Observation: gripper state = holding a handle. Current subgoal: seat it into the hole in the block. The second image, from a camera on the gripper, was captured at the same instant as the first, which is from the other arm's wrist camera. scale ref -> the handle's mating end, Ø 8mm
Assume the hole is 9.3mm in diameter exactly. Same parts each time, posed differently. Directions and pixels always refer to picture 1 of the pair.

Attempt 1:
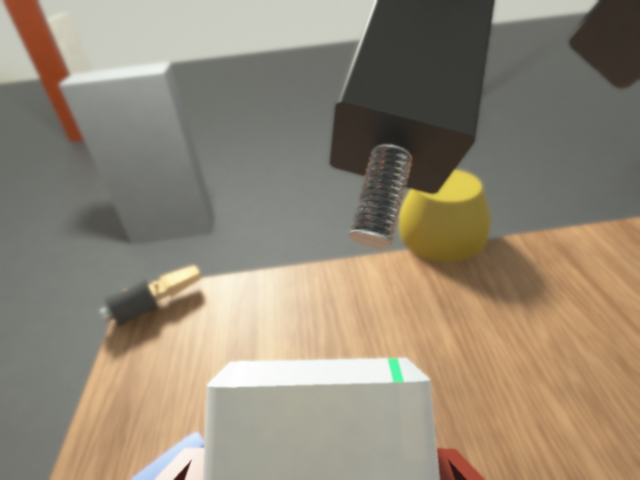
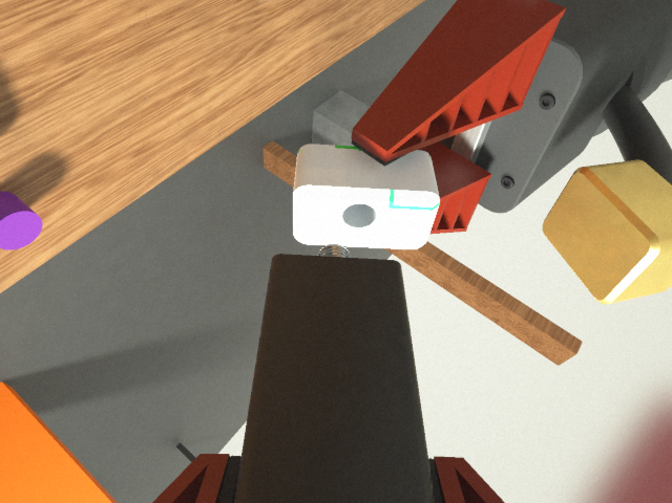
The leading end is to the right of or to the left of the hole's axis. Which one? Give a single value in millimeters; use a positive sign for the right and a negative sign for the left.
6.2
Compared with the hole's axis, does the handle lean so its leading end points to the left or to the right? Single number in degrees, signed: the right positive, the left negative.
-17
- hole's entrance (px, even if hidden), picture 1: (337, 360)
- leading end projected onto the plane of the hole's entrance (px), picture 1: (376, 360)
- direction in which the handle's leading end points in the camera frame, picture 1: [-0.27, 0.92, -0.29]

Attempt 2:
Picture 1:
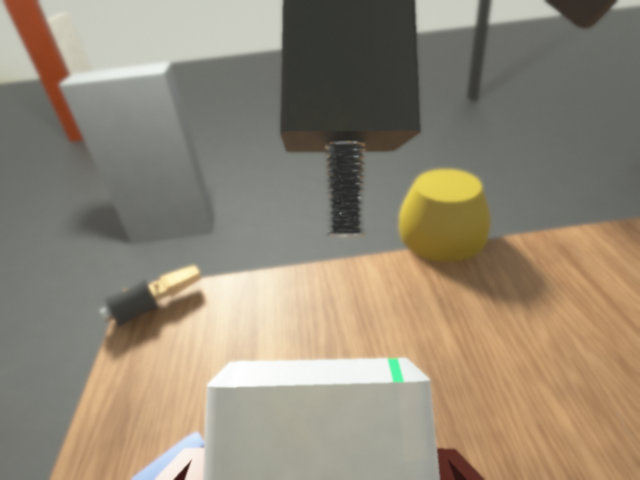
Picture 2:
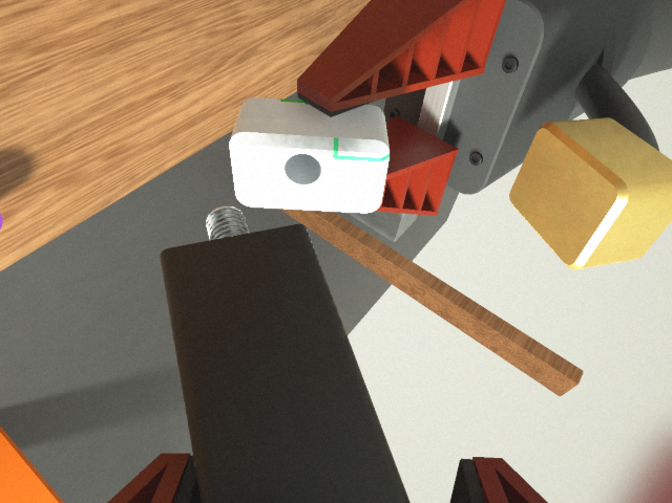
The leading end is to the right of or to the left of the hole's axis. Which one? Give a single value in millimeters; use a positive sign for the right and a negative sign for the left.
2.3
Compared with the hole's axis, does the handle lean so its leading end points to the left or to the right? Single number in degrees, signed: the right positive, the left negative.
-2
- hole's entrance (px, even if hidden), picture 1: (337, 360)
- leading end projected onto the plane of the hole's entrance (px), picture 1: (351, 360)
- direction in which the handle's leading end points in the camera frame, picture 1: [0.01, 1.00, 0.06]

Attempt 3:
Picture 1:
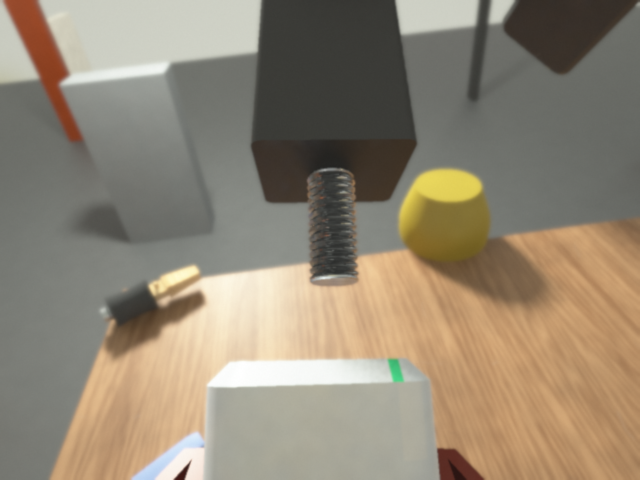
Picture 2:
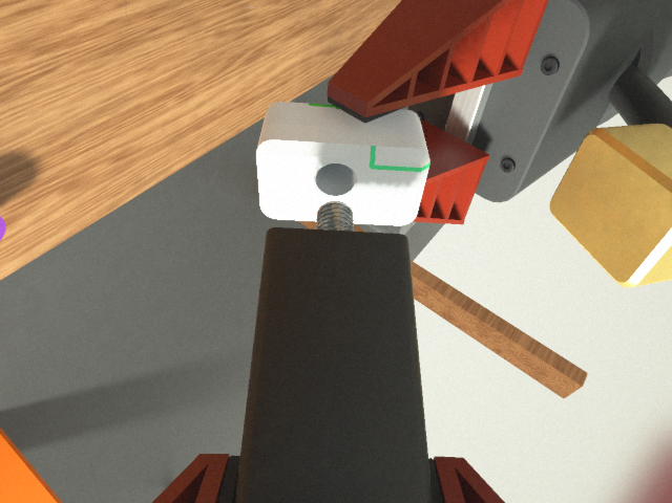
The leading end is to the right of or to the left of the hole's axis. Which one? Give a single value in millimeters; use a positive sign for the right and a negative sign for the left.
0.0
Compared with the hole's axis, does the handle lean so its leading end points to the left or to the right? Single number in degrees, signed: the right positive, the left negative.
0
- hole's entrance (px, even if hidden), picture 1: (337, 360)
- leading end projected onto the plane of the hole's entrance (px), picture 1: (337, 360)
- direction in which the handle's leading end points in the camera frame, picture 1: [0.02, 0.96, -0.28]

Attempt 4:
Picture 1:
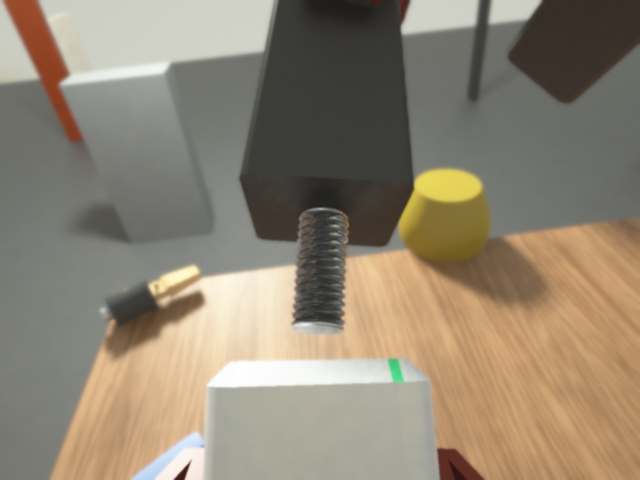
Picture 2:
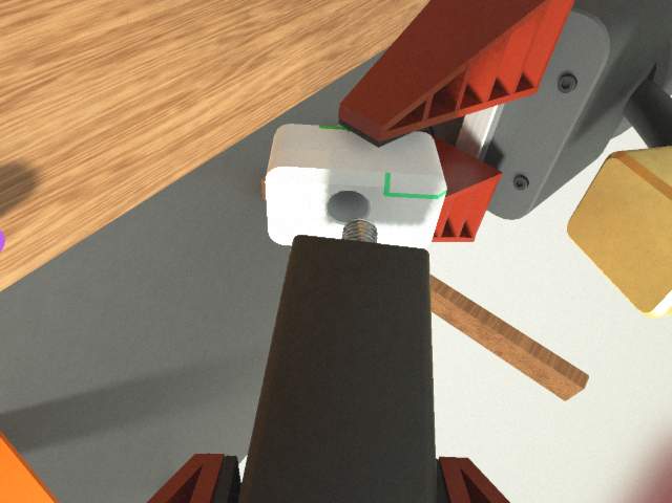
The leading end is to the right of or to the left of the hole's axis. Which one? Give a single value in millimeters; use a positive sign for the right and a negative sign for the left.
-2.7
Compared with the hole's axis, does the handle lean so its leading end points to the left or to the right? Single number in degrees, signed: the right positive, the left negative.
-4
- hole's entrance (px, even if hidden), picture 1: (337, 360)
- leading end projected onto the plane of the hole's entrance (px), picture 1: (318, 361)
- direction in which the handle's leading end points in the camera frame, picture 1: [-0.06, 0.93, -0.37]
